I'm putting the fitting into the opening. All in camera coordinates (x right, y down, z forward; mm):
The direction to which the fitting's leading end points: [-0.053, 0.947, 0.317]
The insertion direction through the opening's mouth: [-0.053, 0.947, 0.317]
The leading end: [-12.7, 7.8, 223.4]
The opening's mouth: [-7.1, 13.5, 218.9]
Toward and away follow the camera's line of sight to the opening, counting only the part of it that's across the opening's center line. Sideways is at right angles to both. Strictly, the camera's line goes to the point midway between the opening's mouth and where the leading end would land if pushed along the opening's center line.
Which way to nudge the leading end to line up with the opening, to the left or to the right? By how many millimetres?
Right, 5.6 mm
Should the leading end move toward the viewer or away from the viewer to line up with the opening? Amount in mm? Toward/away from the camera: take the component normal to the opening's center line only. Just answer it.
Toward, 6.2 mm
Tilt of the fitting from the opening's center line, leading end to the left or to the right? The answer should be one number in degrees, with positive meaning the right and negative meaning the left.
0
